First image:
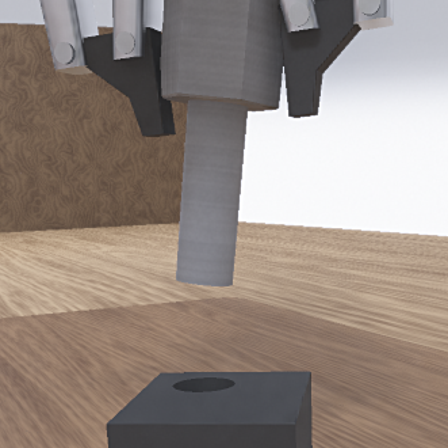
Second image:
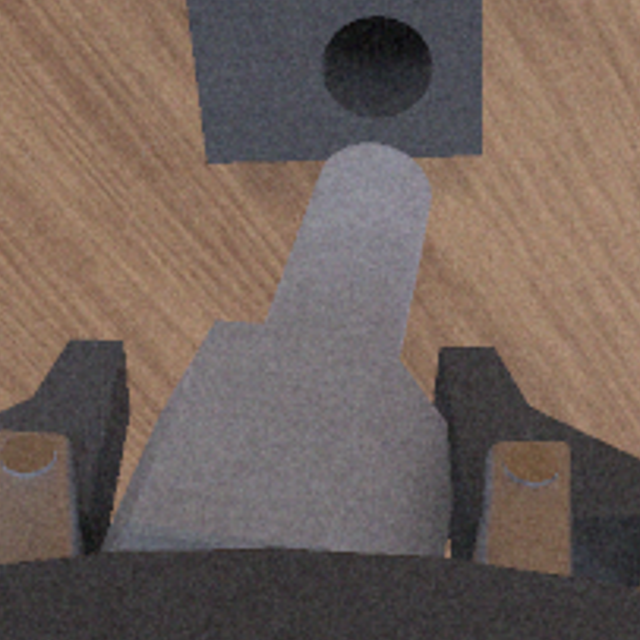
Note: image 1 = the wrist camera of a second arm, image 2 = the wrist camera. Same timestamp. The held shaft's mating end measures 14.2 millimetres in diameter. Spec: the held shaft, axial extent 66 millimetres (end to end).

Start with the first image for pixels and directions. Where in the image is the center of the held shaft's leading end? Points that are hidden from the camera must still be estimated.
(204, 282)

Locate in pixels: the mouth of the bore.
(204, 384)

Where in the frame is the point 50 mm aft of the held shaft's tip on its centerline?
(221, 62)

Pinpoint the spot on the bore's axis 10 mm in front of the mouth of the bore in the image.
(201, 345)

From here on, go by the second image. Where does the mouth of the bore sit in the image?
(377, 68)

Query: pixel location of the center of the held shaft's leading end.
(373, 193)

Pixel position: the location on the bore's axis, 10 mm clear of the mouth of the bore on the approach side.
(376, 99)

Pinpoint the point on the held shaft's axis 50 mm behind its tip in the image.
(286, 495)

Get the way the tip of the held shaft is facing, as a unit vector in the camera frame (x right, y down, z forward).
[0.21, -0.50, 0.84]

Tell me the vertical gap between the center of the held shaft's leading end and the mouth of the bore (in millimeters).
24.7 mm

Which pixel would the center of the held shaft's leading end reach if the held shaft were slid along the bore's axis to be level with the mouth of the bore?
(376, 105)

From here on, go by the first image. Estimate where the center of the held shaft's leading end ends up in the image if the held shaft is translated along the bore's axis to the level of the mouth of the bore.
(209, 379)

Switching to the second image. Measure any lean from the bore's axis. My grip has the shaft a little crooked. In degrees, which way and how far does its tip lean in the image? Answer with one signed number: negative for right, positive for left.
-8°

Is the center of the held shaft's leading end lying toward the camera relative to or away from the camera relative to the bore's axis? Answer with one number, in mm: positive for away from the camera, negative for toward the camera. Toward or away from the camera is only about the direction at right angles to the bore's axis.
+5.8

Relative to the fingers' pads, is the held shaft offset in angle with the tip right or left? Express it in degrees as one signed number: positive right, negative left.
+12

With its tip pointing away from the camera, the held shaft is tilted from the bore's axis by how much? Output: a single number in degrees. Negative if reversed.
-2
